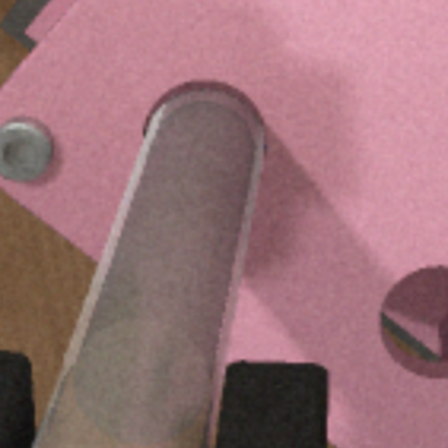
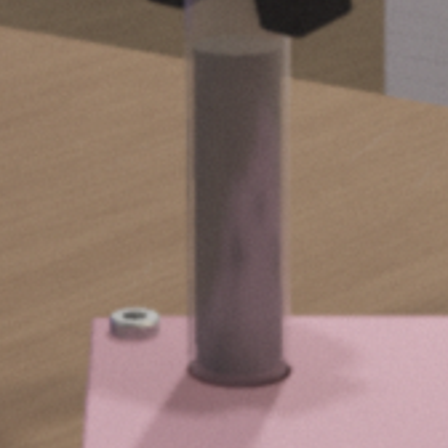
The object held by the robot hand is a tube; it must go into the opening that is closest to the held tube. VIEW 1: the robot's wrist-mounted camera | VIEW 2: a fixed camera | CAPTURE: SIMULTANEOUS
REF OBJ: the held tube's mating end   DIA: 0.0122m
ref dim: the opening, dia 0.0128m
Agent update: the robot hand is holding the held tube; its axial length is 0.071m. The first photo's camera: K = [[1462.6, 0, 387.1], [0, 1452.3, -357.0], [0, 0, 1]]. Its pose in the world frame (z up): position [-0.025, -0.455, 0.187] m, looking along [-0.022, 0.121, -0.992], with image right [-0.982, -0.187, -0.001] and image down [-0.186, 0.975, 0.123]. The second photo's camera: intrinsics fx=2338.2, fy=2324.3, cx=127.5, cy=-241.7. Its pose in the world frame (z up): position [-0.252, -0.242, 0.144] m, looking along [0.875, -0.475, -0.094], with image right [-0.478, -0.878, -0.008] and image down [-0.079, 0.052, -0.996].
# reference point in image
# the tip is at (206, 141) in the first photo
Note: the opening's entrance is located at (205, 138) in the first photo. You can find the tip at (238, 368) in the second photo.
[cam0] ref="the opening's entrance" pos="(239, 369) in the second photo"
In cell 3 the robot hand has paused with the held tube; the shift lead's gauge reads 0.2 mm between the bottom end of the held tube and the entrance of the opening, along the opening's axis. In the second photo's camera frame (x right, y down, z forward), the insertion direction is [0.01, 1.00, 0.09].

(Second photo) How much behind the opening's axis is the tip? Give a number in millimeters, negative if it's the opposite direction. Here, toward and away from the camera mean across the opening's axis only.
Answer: -0.2

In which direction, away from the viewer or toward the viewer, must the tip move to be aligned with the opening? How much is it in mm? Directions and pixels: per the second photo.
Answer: away, 0.2 mm

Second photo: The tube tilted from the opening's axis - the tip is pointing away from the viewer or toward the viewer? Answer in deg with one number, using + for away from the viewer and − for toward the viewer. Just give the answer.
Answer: 0.1

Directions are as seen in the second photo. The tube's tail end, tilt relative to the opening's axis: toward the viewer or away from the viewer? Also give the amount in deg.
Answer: toward, 0.1 degrees
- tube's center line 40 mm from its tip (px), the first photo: (140, 385)
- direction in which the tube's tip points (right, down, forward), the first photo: [0.00, -0.13, 0.99]
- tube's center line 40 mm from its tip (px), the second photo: (236, 41)
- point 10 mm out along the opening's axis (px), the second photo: (238, 288)
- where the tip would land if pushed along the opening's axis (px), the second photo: (238, 370)
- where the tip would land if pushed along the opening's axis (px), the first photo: (206, 140)
